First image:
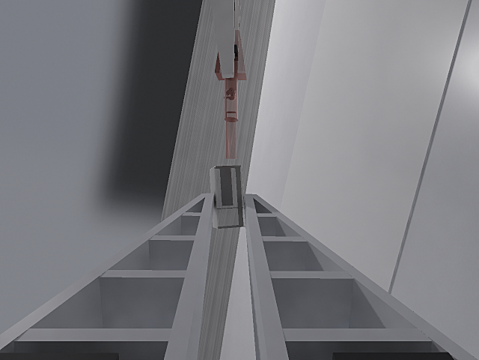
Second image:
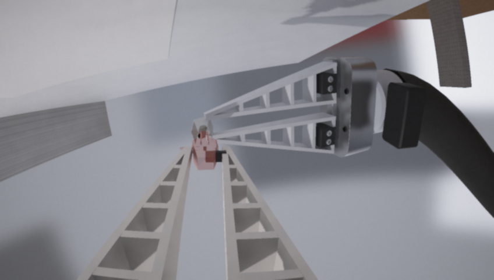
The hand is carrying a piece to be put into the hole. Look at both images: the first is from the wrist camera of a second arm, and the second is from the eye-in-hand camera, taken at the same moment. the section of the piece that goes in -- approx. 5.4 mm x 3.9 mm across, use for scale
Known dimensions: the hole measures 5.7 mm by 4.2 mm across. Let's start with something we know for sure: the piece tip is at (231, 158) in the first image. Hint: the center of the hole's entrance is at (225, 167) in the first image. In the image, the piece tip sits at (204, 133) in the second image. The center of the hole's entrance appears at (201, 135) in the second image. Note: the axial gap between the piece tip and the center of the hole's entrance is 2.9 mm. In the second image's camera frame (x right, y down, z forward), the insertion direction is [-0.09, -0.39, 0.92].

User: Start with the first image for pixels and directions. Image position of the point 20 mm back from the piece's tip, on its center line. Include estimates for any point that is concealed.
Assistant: (231, 108)

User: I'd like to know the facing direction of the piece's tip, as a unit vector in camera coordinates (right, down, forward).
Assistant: [0.00, 1.00, 0.01]

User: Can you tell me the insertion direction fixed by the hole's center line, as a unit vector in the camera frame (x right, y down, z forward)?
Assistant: [0.06, 1.00, -0.06]

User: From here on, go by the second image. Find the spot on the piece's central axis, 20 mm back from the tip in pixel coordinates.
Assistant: (204, 143)

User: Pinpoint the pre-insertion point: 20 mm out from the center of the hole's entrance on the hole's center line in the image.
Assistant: (199, 147)

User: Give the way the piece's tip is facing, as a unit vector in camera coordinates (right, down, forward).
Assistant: [-0.16, -0.33, 0.93]

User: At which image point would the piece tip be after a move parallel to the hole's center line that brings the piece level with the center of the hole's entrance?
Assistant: (204, 132)

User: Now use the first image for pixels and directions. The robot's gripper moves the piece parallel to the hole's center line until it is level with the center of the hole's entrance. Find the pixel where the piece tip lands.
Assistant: (231, 166)

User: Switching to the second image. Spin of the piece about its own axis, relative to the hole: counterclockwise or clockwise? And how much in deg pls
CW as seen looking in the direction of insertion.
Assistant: Can't tell exactly from this view: probably between 23° clockwise and 7° counterclockwise. I'd look again from closer, or from another side.

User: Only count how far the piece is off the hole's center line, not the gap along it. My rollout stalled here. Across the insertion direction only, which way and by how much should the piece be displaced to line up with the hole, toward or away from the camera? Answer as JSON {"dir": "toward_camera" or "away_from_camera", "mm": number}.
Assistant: {"dir": "away_from_camera", "mm": 3.0}

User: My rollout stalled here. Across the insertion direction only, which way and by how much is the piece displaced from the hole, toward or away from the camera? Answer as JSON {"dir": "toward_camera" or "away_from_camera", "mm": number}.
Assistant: {"dir": "toward_camera", "mm": 3.0}

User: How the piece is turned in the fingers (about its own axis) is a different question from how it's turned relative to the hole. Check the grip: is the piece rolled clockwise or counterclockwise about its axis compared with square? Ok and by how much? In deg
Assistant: Can't tell exactly from this view: somewhere between 14° clockwise and 16° counterclockwise. I'd look again from closer, or from another side.

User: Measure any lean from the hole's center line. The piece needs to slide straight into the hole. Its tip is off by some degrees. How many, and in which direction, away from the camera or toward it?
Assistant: 4 degrees, away from the camera.

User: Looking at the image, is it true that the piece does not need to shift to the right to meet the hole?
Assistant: Yes

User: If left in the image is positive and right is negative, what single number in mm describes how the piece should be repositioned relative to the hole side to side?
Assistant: +1.5 mm

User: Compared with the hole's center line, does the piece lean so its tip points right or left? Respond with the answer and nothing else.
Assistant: Left

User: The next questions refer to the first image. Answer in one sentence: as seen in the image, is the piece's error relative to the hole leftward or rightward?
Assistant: Its error is rightward.

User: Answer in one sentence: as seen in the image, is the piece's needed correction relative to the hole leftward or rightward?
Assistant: Its needed correction is leftward.
